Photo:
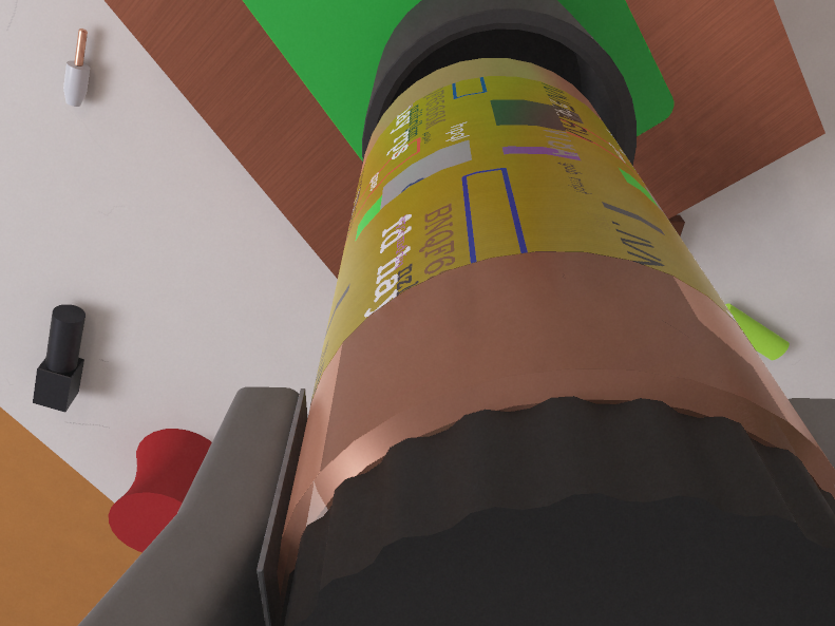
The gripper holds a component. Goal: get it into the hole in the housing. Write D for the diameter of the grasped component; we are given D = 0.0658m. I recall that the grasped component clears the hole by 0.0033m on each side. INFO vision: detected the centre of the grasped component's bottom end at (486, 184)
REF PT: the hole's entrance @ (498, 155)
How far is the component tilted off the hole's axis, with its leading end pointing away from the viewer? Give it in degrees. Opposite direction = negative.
0
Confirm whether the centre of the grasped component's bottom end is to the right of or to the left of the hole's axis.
Left
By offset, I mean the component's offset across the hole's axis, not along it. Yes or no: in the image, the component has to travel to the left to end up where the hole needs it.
No
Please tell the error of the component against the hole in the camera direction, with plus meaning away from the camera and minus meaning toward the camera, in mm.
-5.1 mm
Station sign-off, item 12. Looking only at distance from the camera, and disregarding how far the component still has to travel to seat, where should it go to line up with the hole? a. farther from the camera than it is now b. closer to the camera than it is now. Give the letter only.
a
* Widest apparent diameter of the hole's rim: 241 px
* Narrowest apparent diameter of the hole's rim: 225 px
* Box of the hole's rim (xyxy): [380, 30, 617, 259]
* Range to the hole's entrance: 22.8 cm
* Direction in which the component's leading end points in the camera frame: [0.02, -0.53, 0.85]
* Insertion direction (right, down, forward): [0.02, -0.53, 0.85]
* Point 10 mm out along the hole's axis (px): (501, 166)
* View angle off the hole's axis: 20 degrees
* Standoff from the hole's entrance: 33.0 mm
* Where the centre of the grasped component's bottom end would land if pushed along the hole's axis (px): (478, 143)
